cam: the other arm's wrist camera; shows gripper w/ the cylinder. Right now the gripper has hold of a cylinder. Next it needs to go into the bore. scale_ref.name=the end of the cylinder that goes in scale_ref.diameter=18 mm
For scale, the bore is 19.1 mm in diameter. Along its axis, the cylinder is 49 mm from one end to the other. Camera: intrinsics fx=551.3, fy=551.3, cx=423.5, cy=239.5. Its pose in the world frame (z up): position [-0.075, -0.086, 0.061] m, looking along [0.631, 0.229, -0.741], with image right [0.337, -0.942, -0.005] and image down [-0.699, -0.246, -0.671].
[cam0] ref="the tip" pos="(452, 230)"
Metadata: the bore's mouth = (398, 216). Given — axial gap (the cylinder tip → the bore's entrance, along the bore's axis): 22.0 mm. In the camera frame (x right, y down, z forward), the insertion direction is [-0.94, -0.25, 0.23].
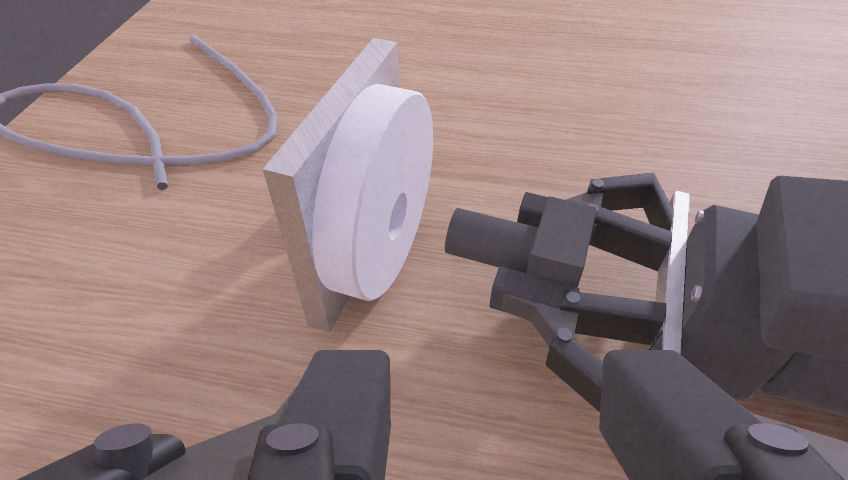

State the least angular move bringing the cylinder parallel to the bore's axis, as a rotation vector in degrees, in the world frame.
[0, 0, 0]

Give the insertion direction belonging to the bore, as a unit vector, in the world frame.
[0.00, 1.00, 0.00]

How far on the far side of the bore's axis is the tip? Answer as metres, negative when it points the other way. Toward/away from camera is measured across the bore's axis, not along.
0.0003

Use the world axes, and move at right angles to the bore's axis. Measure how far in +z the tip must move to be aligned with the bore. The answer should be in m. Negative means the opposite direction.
0.0003
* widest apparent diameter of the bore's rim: 49 px
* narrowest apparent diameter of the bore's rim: 14 px
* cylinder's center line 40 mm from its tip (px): (556, 257)
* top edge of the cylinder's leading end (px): (458, 207)
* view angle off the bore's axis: 74 degrees
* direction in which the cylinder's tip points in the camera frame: [-0.94, -0.25, 0.23]
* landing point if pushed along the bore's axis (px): (398, 216)
